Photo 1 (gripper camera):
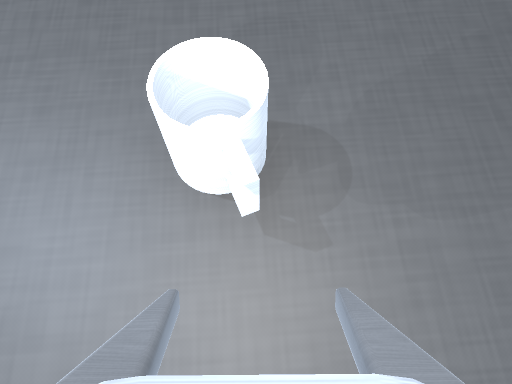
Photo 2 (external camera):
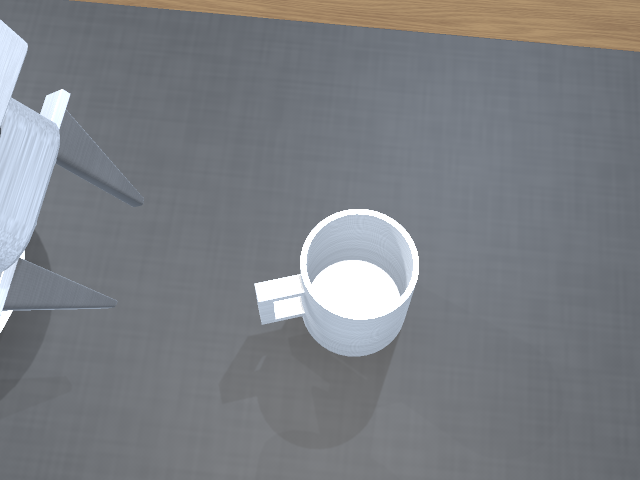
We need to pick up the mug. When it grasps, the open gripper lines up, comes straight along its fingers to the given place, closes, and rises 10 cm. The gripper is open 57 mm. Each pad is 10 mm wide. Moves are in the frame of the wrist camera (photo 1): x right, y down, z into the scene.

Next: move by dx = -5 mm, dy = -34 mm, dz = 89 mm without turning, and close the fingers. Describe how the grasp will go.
A finger catches its edge, and pushes it aside.

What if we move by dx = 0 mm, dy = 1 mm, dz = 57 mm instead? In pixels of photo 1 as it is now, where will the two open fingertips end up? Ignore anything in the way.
[200, 271] and [313, 270]

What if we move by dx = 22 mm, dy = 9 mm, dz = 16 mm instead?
[240, 312] and [381, 310]
